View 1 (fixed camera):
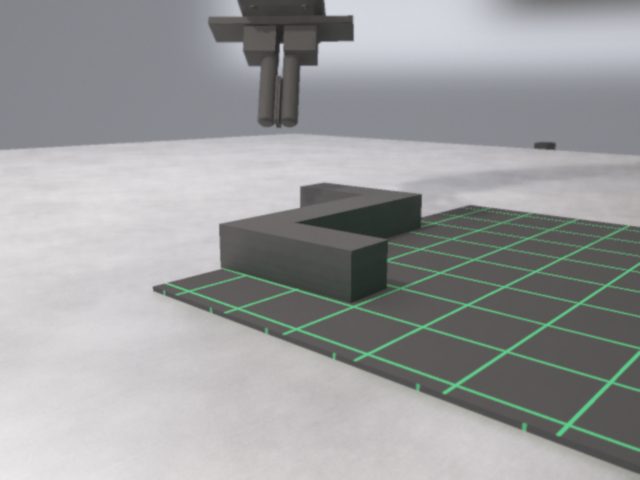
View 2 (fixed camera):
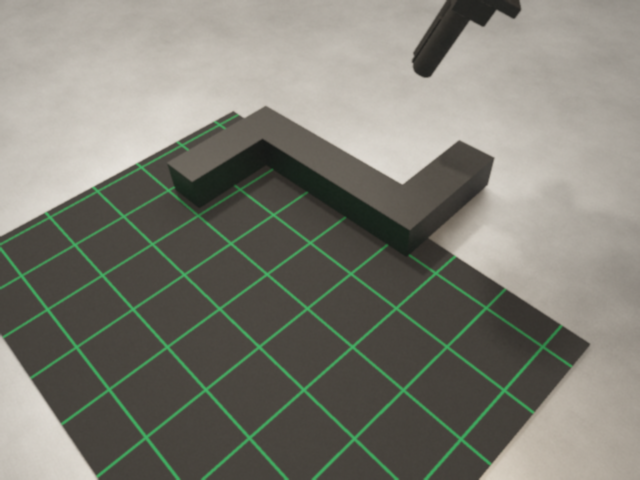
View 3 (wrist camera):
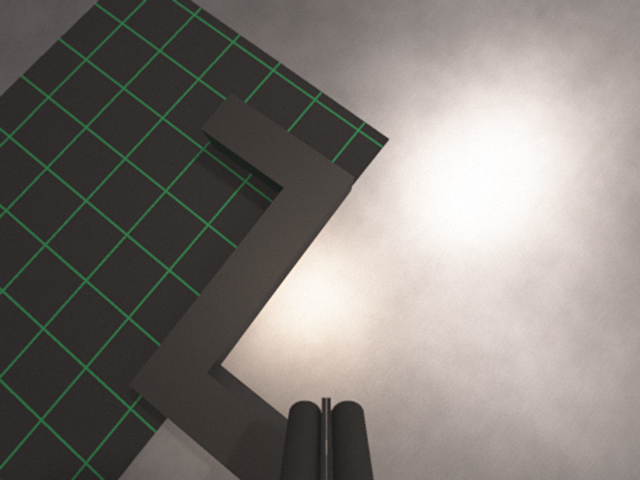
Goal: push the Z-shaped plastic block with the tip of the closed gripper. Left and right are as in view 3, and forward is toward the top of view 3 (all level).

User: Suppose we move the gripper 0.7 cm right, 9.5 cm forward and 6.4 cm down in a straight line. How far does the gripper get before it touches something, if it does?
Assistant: About 8.8 cm
